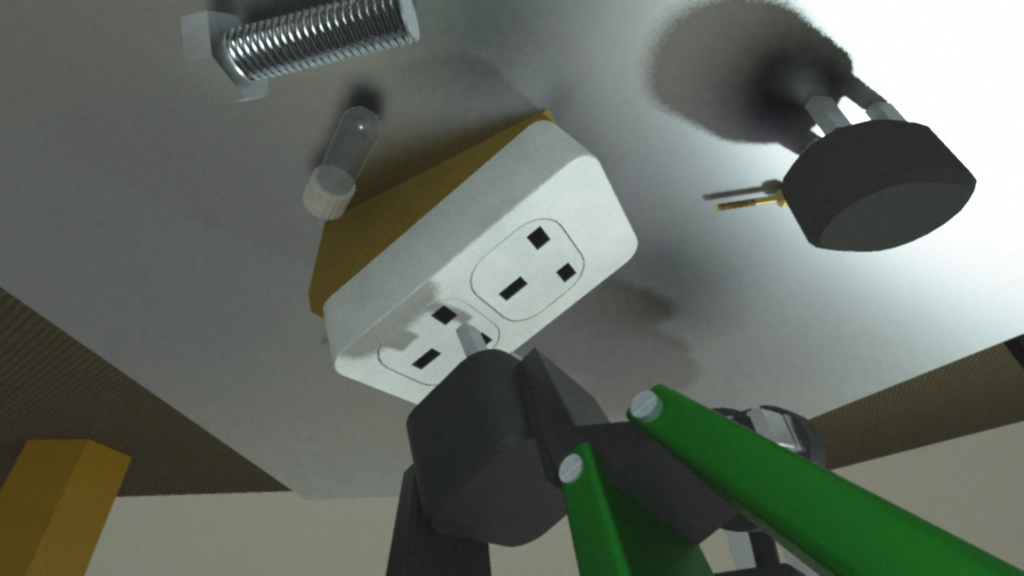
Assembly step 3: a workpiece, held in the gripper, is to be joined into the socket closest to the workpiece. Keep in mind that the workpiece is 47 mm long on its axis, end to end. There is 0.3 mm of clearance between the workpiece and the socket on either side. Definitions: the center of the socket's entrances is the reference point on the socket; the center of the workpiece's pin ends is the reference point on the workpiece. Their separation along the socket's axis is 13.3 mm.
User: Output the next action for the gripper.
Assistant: Swing the workpiece's rear end 2.2° to the right and 10.0° away from the viewer, pivoting on its tip. Roll it 6.0° clockwise, as seen from its rear end. Move the workpiece 5.7 mm to the left and 2.3 mm away from the viewer. Then push it straight in.

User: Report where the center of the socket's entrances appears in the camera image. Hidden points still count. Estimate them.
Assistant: x=442, y=345

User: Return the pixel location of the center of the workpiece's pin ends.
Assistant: x=470, y=364

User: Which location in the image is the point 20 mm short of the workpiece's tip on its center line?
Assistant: x=489, y=411

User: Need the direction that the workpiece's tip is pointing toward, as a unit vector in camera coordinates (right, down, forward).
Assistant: [-0.35, -0.53, 0.78]
